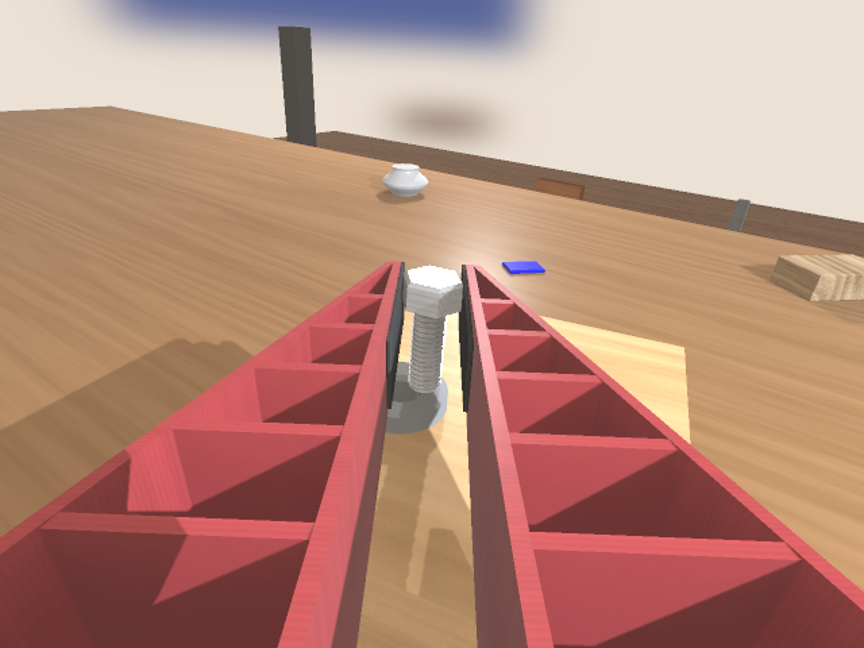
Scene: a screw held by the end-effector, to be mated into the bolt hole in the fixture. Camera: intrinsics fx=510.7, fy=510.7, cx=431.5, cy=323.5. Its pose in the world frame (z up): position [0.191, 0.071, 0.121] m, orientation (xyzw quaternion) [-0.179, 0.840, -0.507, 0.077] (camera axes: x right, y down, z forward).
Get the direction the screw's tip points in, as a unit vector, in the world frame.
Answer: [0.03, 0.02, -1.00]
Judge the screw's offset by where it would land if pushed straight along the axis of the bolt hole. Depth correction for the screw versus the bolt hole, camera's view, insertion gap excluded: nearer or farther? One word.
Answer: nearer
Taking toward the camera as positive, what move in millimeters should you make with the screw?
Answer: 1.4 mm
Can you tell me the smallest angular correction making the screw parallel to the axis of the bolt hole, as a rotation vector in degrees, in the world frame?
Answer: [-1, 2, 0]
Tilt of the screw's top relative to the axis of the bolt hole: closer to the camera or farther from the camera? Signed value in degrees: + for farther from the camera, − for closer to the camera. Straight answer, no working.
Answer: 0
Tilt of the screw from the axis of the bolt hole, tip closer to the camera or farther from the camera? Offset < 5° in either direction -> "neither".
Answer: neither
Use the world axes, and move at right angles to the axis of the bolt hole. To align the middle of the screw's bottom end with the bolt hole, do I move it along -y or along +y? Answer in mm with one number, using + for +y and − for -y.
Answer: 3.5
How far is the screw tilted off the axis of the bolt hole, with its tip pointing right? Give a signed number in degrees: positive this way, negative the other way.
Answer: -2
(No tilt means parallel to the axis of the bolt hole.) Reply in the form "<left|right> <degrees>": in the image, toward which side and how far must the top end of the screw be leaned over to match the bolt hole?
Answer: left 2
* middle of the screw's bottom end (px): [424, 384]
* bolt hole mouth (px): [400, 387]
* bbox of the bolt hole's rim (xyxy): [382, 377, 418, 398]
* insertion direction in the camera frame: [-0.05, 0.88, 0.47]
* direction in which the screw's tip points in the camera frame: [-0.08, 0.88, 0.47]
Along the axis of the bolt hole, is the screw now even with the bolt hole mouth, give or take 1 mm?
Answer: yes
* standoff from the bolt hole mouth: 0.3 mm
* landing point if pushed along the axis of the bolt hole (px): [424, 385]
